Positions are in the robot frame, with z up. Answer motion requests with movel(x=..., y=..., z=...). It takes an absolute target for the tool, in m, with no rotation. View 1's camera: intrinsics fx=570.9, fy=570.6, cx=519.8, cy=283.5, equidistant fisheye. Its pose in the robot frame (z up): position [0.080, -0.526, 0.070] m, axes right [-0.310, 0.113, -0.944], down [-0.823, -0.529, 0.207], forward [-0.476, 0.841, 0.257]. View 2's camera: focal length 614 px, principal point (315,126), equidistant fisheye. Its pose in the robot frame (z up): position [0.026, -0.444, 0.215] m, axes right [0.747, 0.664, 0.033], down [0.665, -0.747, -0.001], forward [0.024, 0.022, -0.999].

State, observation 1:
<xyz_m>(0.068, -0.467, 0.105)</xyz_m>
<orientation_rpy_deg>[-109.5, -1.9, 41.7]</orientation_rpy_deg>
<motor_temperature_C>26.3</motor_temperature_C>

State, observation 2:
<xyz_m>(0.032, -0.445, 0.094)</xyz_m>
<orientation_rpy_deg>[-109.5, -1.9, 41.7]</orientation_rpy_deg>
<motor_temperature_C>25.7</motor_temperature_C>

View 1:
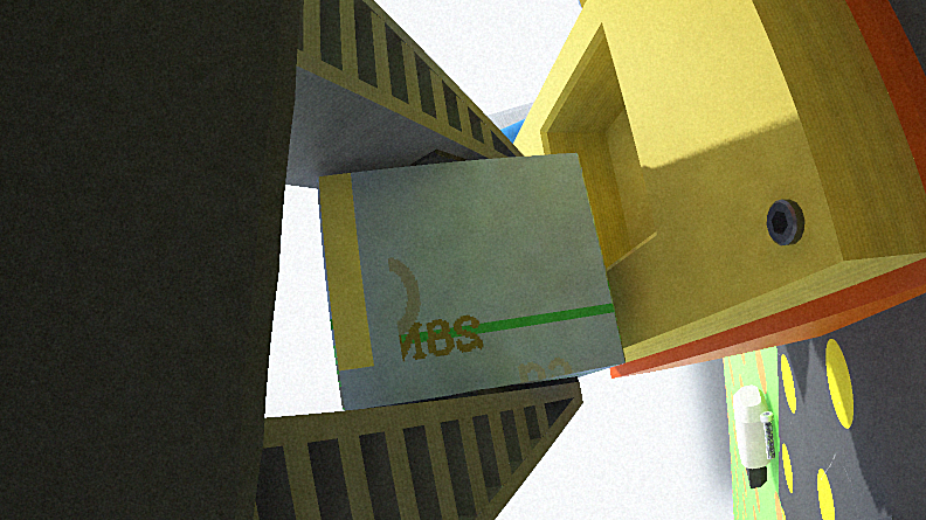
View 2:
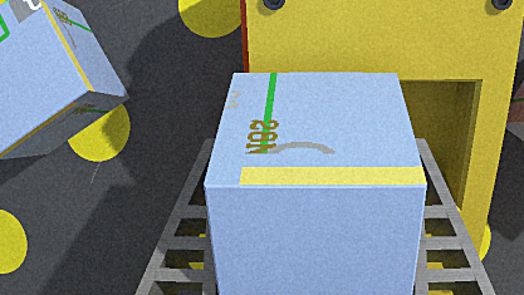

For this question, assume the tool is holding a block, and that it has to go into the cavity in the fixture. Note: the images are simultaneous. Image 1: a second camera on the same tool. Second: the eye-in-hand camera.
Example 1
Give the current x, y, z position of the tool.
(0.032, -0.445, 0.094)

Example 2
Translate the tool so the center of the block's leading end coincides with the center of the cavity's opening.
movel(x=0.047, y=-0.435, z=0.087)

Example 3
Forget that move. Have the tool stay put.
movel(x=0.032, y=-0.445, z=0.094)

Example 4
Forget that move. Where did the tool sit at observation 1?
(0.068, -0.467, 0.105)
